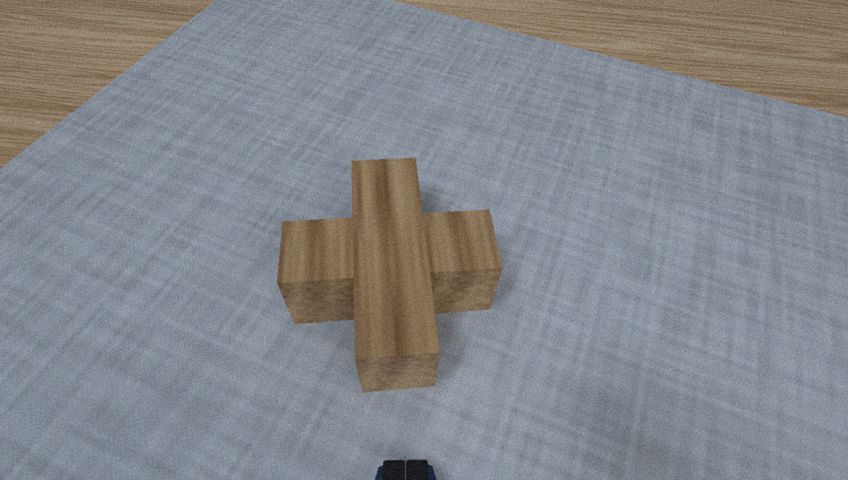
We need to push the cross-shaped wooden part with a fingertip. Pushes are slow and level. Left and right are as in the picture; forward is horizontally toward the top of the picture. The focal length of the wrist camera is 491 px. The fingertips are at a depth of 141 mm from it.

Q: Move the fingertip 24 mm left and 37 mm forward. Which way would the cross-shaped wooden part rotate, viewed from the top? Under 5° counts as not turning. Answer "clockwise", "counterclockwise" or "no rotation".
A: clockwise

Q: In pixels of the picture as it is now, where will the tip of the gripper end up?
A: [336, 346]

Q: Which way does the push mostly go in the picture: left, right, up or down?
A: up
